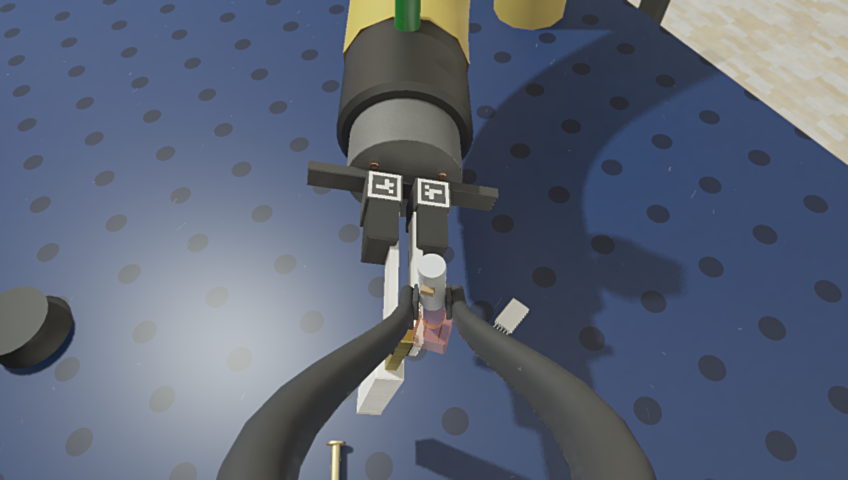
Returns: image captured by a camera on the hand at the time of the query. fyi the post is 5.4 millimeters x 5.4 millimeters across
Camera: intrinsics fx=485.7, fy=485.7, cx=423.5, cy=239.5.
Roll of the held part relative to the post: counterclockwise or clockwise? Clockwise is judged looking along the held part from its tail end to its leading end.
clockwise
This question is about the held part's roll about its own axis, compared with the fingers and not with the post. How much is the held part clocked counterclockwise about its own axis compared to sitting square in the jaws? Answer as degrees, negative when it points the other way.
-16
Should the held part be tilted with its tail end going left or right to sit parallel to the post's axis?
right
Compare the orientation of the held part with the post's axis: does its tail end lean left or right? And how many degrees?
left, 15 degrees
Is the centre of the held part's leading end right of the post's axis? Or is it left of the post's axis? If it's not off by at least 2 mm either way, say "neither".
right
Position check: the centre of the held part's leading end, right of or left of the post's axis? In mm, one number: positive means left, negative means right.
-10
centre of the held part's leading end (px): (432, 334)
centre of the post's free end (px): (407, 335)
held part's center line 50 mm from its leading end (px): (431, 276)
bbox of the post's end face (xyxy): [401, 329, 412, 341]
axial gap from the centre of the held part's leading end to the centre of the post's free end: 2 mm
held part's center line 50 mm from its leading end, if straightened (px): (473, 276)
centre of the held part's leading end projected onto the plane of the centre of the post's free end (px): (431, 337)
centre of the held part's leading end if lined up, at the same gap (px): (408, 333)
